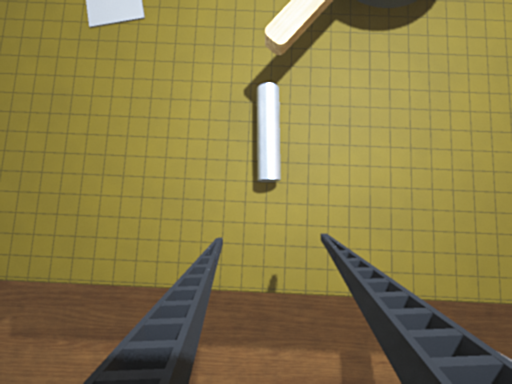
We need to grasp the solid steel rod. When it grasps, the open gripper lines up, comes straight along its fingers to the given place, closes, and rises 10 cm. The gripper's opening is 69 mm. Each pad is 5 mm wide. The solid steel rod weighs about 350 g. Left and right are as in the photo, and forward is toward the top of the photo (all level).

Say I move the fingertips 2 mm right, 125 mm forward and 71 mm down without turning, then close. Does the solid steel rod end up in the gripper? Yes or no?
Yes

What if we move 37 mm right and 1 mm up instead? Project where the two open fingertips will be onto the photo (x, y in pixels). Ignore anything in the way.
[275, 240] and [373, 236]

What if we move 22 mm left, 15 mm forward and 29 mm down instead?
[202, 218] and [284, 215]

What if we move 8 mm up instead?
[221, 242] and [323, 238]

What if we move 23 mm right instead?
[255, 240] and [352, 236]

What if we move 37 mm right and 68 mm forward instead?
[274, 146] and [368, 142]

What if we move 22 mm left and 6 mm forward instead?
[191, 231] and [288, 227]

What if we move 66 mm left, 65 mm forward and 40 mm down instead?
[158, 162] and [233, 159]

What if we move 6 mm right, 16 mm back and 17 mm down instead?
[234, 259] and [322, 256]
